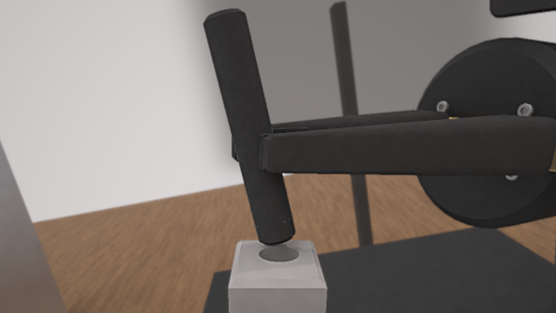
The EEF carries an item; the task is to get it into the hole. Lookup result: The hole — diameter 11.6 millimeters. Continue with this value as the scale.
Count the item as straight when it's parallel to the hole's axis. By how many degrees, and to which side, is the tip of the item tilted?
14° to the right
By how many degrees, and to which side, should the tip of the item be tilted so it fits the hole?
14° to the left
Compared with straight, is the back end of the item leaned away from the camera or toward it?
Away from the camera
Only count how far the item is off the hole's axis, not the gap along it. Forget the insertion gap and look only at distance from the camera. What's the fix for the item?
Move it toward the camera.
